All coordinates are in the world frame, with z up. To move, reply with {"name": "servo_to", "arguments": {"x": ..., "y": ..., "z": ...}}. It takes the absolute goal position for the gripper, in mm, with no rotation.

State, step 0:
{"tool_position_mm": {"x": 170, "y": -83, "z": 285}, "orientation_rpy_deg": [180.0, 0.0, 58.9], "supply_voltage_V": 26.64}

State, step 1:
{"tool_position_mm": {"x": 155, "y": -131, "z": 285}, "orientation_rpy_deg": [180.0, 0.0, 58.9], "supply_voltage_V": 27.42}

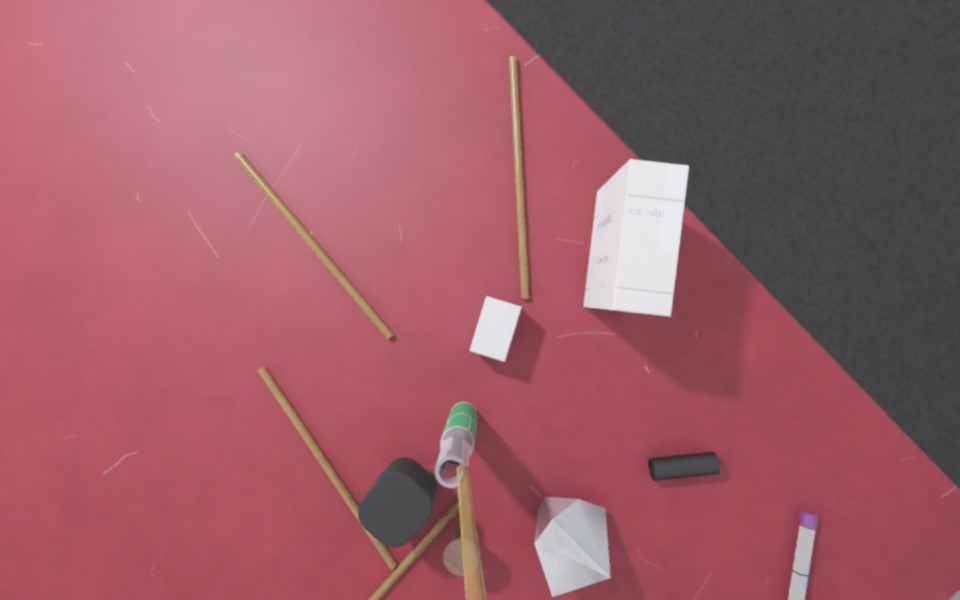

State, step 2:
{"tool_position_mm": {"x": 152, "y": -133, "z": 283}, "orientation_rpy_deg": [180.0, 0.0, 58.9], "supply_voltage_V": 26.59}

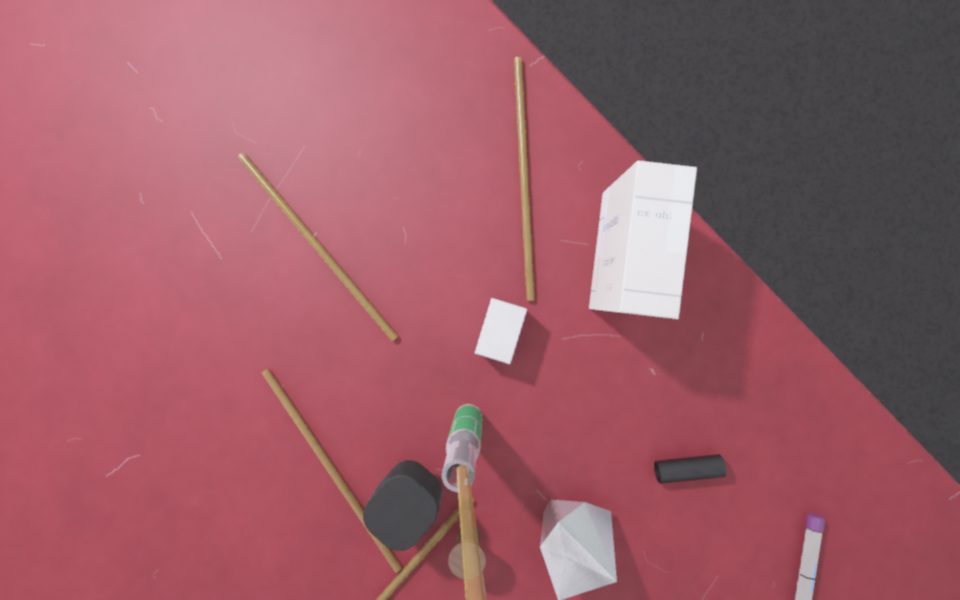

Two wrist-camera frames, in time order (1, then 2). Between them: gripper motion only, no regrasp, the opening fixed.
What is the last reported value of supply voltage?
26.59 V
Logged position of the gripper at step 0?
{"x": 170, "y": -83, "z": 285}
